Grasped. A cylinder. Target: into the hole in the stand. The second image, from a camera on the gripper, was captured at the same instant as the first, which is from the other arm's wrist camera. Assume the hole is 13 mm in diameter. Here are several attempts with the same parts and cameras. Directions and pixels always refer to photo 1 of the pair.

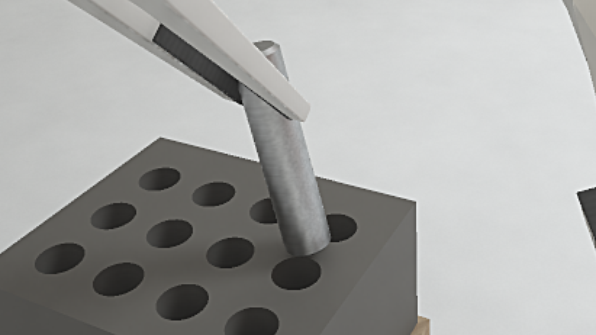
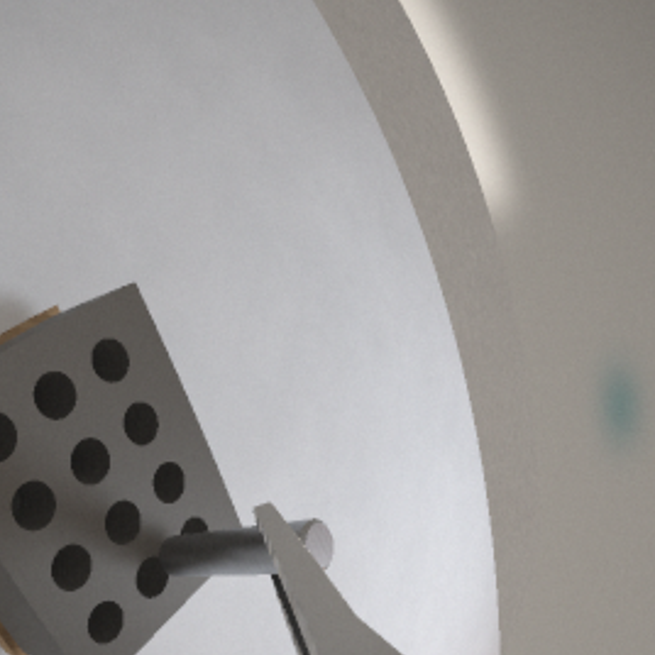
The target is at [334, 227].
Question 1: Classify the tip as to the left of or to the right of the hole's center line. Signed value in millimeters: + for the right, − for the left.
-7
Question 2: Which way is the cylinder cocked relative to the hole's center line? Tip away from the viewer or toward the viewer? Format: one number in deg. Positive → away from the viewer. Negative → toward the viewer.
-8
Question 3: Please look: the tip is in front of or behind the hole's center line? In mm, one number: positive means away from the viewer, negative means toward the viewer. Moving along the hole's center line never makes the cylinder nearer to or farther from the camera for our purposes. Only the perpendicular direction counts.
-9

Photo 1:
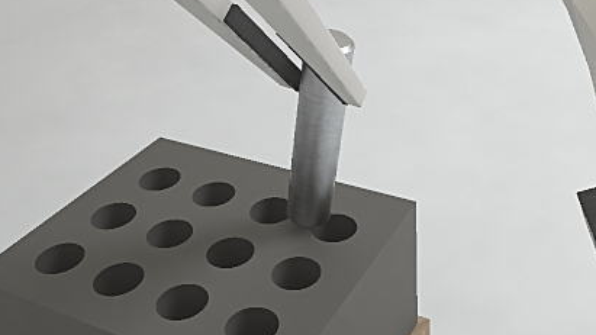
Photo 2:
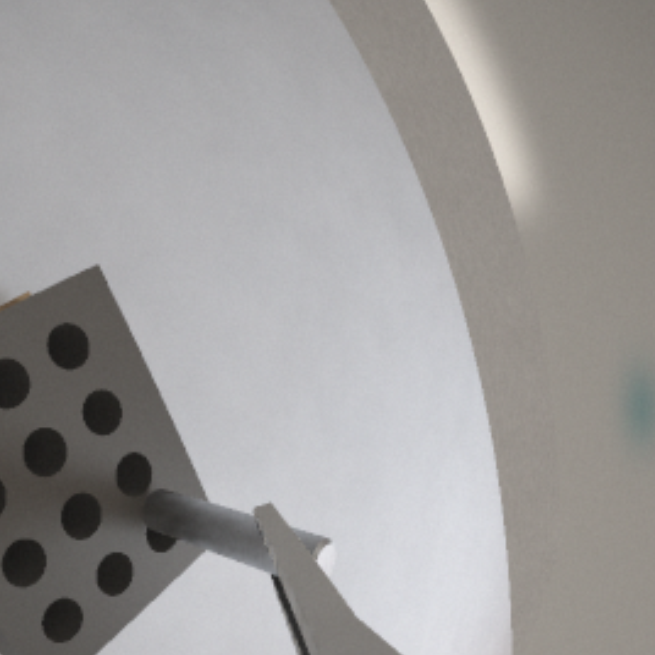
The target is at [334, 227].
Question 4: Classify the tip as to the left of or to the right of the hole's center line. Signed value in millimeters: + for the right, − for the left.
-7
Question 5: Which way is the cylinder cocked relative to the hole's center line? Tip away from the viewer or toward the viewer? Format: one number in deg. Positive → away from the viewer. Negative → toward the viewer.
4
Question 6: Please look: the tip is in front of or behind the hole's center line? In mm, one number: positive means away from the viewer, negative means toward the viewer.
5

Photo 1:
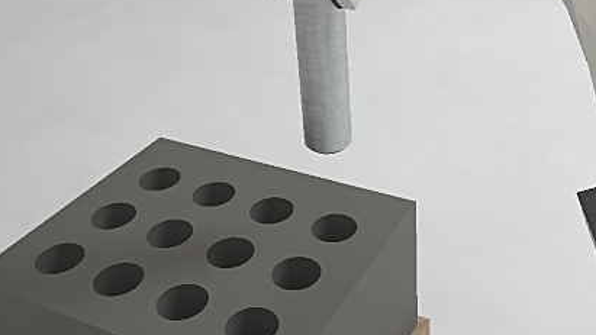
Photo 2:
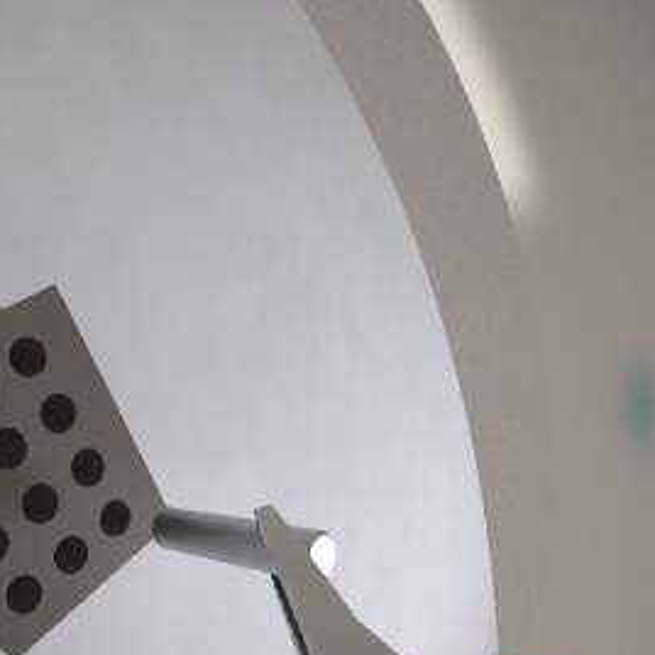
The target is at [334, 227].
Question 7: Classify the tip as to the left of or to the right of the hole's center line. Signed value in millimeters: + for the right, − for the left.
0
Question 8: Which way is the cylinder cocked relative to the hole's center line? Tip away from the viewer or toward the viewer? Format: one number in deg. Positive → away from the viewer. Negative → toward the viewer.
0
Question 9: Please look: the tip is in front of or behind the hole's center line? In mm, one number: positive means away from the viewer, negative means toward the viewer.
0

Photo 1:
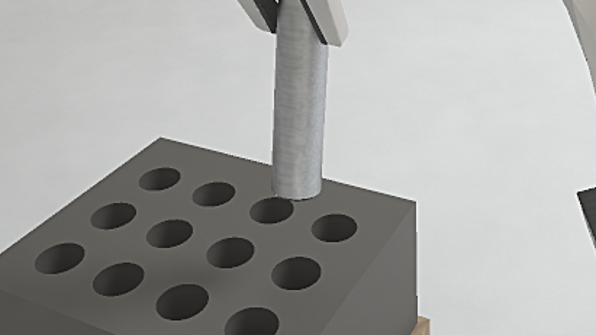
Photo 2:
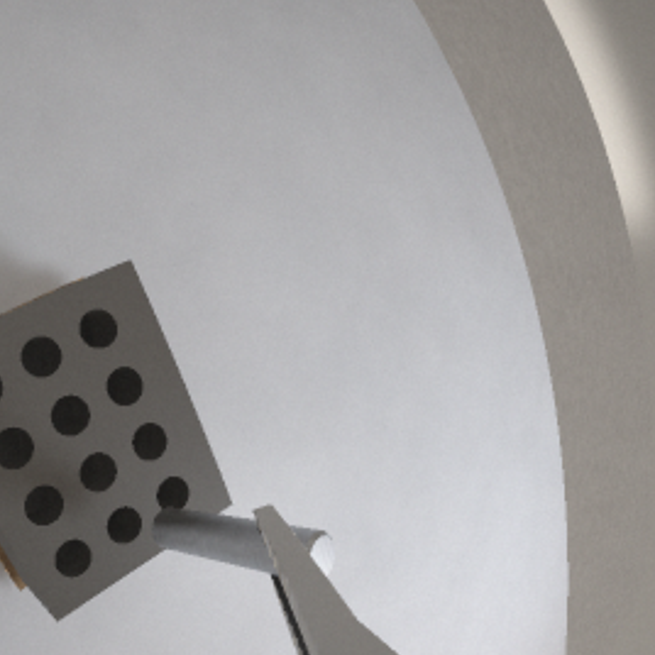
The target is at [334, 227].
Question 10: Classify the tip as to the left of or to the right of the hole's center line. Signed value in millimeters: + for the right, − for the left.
-9
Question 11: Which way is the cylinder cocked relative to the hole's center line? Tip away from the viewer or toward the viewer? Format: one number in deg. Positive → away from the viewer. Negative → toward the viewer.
-9
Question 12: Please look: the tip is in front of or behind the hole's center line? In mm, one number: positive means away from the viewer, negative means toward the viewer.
-12
